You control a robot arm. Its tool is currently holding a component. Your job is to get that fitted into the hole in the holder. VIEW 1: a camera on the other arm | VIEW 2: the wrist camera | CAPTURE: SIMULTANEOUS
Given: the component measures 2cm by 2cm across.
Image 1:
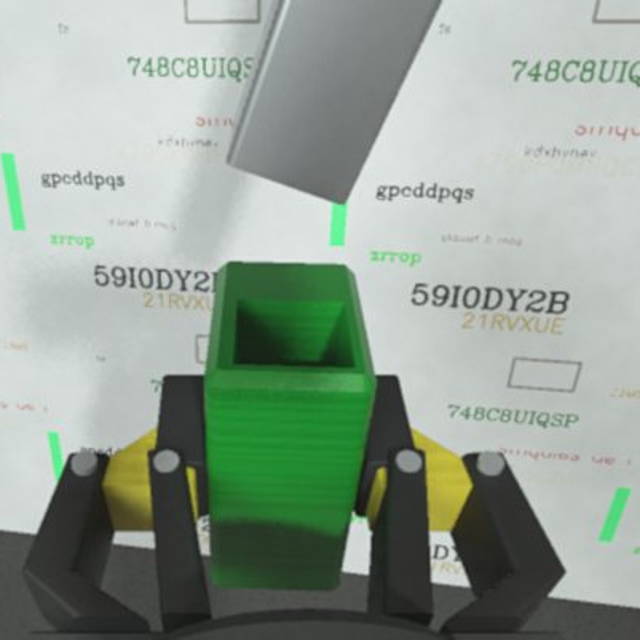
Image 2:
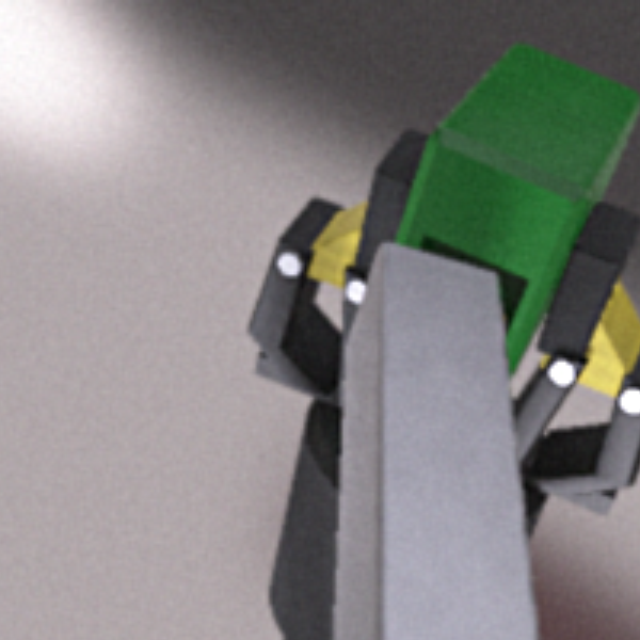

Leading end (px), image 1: (286, 161)
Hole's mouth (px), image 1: (292, 331)
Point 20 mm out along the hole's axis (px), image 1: (300, 227)
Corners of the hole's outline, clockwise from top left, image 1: (237, 299), (344, 302), (355, 368), (232, 364)
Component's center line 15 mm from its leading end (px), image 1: (323, 69)
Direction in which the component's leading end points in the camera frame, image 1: [-0.32, 0.71, 0.62]
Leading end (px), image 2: (421, 314)
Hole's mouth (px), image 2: (456, 309)
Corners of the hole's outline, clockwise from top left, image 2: (423, 233), (530, 280), (488, 380), (388, 336)
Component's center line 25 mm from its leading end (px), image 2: (423, 400)
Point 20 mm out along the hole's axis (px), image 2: (426, 355)
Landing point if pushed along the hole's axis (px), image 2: (463, 253)
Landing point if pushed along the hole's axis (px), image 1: (278, 301)

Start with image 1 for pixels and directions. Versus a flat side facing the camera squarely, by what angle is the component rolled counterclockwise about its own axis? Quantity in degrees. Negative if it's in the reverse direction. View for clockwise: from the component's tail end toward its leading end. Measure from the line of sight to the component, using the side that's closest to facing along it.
8

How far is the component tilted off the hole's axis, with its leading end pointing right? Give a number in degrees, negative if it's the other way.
-18

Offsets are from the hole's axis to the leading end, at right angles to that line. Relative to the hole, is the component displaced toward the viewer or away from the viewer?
Away from the viewer

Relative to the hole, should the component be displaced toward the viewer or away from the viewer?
Toward the viewer

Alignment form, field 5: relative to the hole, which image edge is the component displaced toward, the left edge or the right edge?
Left edge

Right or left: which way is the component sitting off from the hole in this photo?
left

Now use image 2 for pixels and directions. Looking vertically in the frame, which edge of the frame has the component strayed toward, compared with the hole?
The top edge

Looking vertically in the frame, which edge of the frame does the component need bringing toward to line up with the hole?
The bottom edge
